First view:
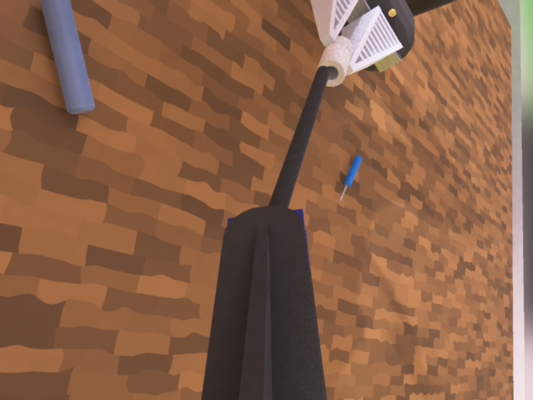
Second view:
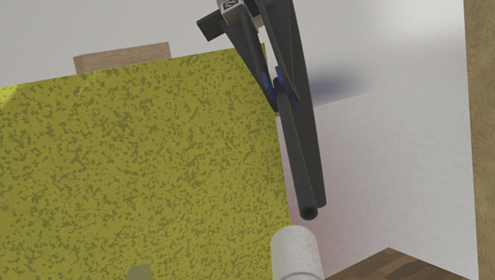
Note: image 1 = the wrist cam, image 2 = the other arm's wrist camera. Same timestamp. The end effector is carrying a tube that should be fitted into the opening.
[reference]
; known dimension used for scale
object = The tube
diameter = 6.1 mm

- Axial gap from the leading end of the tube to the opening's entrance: 13 mm
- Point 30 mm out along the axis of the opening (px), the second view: [286, 190]
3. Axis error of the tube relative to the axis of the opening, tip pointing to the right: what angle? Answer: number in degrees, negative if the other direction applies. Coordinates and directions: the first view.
-1
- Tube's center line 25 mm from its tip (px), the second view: [299, 174]
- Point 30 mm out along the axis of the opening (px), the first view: [320, 102]
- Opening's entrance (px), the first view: [330, 73]
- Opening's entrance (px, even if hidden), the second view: [293, 243]
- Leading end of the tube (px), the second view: [308, 213]
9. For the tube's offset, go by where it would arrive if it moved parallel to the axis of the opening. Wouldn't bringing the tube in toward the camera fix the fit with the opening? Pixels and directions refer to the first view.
No
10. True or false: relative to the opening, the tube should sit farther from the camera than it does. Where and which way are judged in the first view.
True
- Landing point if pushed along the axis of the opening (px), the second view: [313, 236]
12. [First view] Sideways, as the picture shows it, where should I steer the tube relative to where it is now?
Further right
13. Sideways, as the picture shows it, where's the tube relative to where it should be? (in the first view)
Too far left
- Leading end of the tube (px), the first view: [323, 71]
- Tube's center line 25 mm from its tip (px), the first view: [314, 97]
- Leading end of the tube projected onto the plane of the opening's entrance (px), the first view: [327, 60]
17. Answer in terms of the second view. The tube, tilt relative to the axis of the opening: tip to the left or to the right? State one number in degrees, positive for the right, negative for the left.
1
